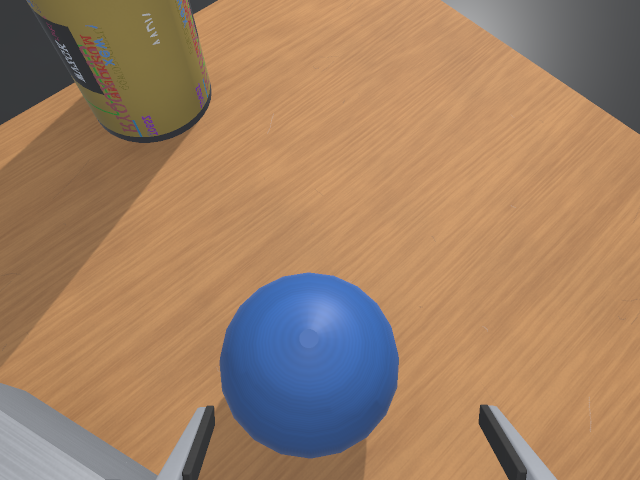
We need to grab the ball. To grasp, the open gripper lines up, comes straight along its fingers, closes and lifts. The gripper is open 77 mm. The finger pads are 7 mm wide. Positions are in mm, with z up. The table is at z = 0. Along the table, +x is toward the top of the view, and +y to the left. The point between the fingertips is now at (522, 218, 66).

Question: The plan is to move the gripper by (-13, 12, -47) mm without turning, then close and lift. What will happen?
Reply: The fingers miss it, and close on air.

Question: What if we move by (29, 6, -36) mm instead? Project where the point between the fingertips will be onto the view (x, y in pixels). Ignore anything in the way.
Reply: (323, 346)

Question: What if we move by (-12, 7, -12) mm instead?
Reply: (321, 459)

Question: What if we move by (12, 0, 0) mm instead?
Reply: (346, 373)
